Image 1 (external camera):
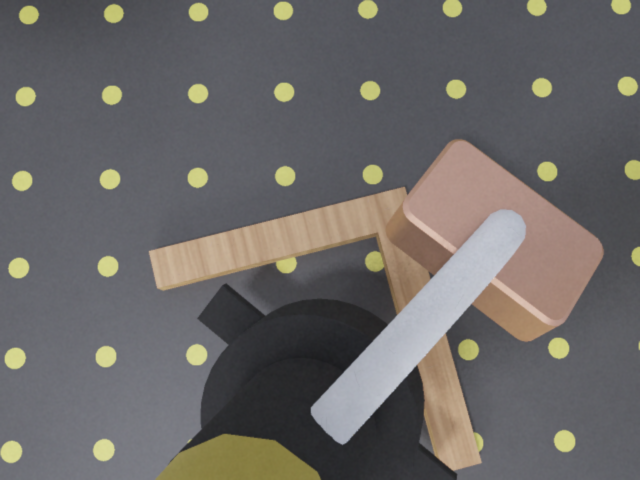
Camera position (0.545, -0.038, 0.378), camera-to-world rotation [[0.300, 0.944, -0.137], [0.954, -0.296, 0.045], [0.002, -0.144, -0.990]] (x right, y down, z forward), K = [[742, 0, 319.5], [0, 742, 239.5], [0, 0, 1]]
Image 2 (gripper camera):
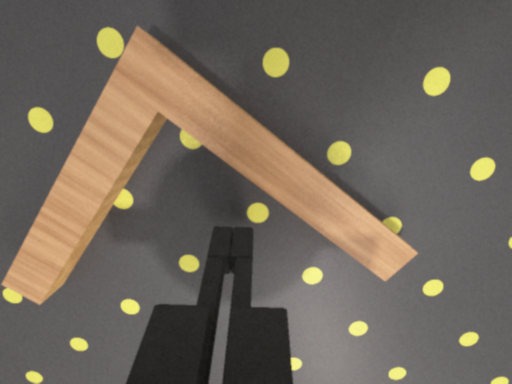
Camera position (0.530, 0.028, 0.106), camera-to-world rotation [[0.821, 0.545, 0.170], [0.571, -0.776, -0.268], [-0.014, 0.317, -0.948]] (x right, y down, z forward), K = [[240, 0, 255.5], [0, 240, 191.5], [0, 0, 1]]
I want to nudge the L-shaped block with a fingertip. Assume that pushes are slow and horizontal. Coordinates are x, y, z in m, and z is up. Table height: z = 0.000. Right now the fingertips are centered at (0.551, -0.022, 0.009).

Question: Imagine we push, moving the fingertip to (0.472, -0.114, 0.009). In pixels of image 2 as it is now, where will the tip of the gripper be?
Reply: (1, 288)

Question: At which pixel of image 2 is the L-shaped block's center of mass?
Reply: (188, 185)

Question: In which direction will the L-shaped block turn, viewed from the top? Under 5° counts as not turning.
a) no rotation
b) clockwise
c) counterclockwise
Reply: b
